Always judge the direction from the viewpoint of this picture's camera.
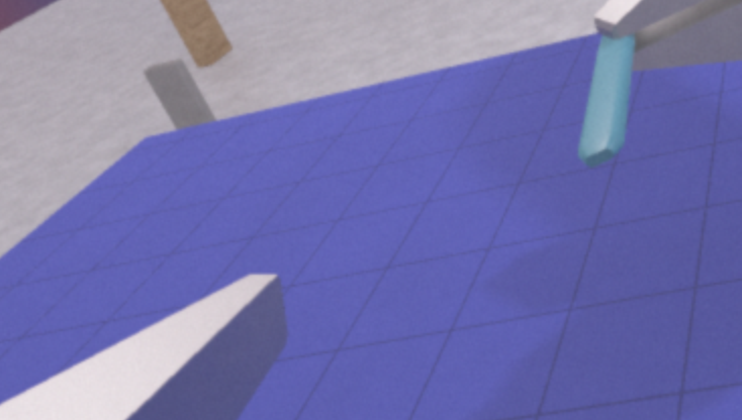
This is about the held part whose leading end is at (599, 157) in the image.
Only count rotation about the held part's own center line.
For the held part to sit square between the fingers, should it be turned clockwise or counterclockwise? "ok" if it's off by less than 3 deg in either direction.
Clockwise
